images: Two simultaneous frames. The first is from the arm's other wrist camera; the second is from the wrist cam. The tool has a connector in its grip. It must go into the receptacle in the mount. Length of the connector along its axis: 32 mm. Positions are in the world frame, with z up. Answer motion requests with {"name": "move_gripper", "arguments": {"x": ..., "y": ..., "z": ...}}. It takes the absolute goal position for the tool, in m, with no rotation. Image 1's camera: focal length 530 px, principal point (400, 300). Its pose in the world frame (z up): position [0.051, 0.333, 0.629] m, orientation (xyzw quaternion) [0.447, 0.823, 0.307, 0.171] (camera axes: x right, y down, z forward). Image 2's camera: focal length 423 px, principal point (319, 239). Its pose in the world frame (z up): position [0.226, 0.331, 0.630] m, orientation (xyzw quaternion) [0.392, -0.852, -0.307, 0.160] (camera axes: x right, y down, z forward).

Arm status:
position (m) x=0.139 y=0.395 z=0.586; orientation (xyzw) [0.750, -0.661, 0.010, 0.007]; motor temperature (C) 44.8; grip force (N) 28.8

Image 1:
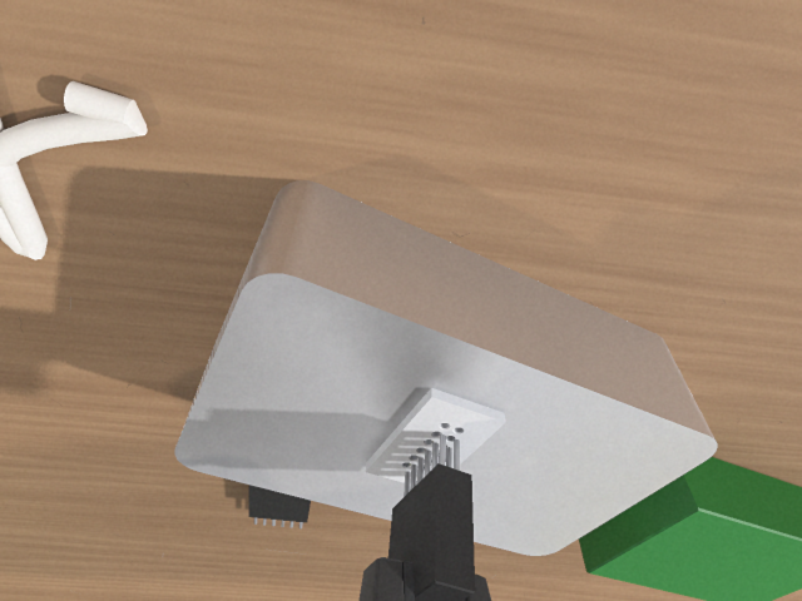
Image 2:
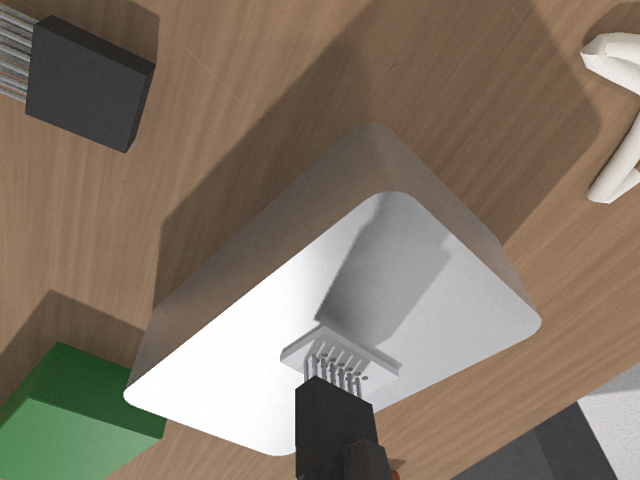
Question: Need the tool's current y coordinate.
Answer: 0.395
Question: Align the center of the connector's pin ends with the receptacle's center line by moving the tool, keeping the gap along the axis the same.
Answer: {"name": "move_gripper", "arguments": {"x": 0.137, "y": 0.393, "z": 0.586}}
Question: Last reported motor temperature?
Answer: 44.8 C
